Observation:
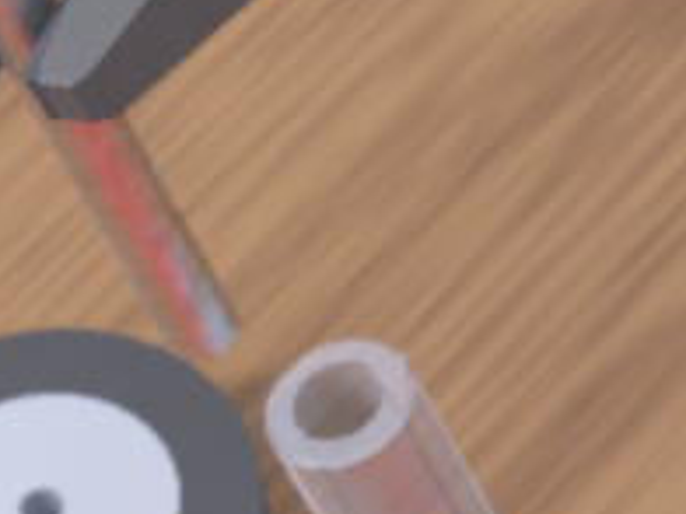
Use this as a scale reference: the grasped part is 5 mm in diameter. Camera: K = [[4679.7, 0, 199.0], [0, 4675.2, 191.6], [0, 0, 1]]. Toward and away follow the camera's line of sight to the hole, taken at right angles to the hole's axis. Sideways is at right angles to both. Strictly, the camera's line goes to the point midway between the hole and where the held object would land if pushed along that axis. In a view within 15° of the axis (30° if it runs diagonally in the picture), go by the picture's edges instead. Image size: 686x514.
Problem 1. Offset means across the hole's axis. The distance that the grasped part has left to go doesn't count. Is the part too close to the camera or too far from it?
Too far
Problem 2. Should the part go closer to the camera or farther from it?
Closer
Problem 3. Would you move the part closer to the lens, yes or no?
Yes
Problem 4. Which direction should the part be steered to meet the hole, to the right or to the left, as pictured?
It should be steered to the right.
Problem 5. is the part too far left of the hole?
yes
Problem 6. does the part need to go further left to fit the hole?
no
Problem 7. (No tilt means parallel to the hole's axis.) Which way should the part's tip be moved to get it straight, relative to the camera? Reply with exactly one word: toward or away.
away
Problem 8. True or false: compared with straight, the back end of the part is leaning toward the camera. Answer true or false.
false
